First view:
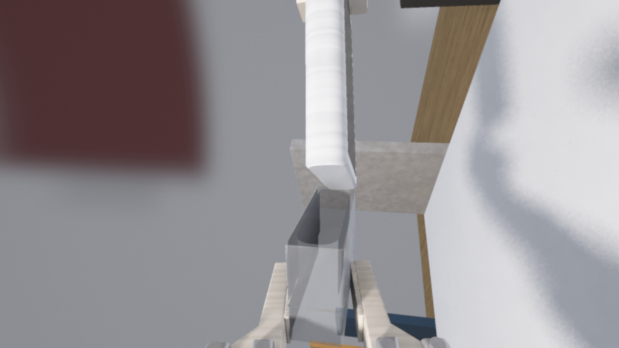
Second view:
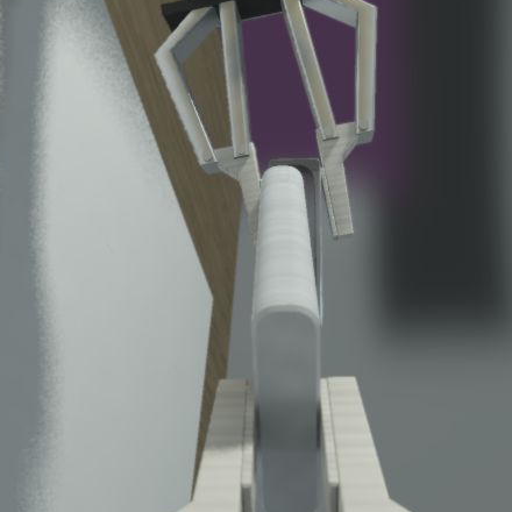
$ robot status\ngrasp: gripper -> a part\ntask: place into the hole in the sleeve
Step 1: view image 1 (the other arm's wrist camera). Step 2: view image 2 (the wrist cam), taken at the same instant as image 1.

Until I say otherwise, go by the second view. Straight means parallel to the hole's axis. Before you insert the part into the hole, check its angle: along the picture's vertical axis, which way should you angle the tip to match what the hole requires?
Down

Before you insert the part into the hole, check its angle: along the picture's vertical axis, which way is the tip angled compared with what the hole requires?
Up

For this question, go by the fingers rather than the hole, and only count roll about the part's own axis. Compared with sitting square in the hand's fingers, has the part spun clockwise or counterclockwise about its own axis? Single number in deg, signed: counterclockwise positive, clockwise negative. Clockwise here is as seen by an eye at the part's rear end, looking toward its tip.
0

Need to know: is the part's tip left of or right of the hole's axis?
left

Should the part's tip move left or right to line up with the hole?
right

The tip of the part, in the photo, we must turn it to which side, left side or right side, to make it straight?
right

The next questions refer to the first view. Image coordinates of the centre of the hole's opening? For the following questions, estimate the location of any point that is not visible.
[327, 209]

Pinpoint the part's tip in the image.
[335, 180]

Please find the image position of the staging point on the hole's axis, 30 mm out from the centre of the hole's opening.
[327, 138]

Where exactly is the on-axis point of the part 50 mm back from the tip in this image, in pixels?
[333, 67]

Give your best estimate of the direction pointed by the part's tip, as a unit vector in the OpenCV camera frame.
[0.00, 0.98, -0.19]

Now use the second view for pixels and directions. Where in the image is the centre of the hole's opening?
[294, 242]

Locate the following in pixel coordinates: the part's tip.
[283, 243]

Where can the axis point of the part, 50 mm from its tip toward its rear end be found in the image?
[285, 321]

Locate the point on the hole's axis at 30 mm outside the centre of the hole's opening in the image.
[289, 241]

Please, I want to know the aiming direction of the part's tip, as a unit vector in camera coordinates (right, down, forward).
[0.01, -0.38, 0.92]

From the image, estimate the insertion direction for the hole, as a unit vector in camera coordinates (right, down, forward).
[0.10, 0.07, 0.99]

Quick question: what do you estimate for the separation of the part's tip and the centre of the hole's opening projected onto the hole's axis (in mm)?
13.1 mm

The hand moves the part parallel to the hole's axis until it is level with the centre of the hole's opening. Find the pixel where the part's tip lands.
[286, 243]

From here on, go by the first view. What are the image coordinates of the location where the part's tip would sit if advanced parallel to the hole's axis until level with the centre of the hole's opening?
[335, 210]
